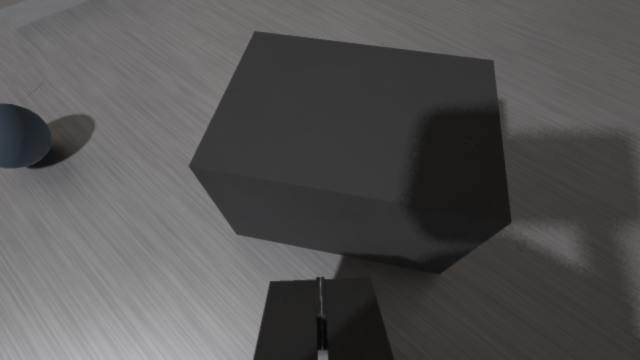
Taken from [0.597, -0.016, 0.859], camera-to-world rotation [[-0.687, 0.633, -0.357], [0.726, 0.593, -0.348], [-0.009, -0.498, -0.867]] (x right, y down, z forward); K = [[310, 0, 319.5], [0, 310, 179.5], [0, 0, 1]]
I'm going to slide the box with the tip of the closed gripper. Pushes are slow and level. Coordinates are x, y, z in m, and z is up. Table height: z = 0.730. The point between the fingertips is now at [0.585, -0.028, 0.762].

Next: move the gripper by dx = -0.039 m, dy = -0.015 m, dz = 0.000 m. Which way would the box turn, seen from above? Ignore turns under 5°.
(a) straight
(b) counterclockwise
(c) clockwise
b
